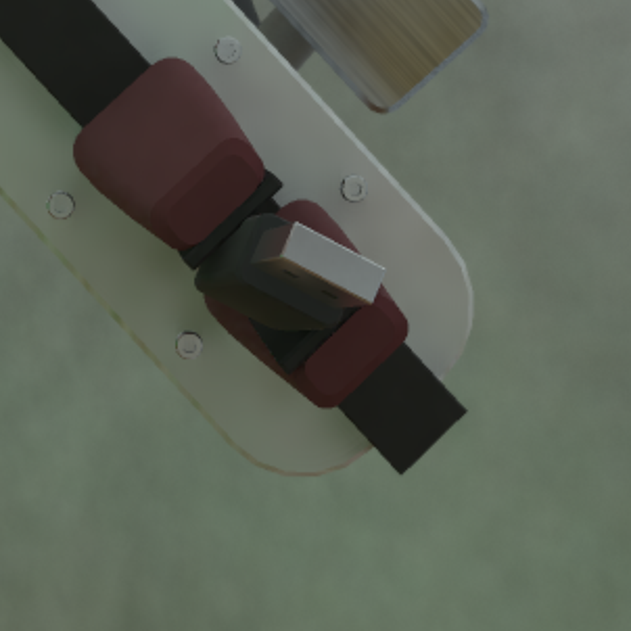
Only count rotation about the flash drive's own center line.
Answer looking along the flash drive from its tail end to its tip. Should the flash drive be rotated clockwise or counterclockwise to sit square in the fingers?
counterclockwise
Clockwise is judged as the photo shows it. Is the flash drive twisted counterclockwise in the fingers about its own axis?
yes
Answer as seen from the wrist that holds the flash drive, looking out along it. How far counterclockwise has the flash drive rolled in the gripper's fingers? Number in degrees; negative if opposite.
-20
